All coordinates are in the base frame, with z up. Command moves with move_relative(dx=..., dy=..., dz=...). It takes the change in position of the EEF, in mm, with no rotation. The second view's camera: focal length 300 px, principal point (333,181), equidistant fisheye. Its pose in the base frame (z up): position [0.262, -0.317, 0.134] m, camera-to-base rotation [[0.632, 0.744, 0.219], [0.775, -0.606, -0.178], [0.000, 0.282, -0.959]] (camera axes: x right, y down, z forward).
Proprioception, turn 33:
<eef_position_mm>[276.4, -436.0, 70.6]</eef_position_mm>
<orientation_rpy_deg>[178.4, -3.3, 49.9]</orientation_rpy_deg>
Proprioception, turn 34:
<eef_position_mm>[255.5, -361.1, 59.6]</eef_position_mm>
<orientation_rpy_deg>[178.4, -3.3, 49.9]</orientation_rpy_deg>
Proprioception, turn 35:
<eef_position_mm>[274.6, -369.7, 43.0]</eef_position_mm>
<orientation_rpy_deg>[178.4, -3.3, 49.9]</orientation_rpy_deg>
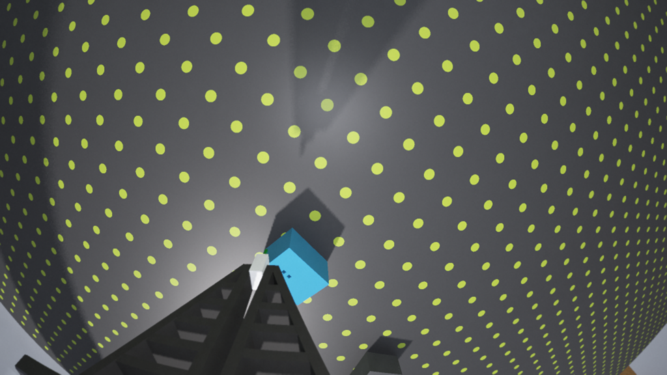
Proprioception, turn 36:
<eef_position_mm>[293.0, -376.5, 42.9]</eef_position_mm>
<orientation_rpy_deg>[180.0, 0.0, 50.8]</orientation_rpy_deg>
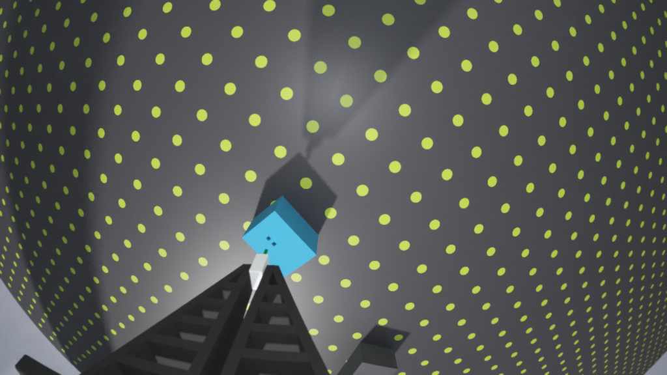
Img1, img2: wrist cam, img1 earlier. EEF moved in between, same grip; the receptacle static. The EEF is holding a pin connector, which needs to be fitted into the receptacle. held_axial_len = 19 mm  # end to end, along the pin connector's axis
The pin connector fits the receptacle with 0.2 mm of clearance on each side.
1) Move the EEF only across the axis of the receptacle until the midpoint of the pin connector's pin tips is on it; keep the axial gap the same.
move_relative(dx=0.0, dy=-0.7, dz=0.0)
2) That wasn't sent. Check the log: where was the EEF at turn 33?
[276.4, -436.0, 70.6]
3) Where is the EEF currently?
[293.0, -376.5, 42.9]
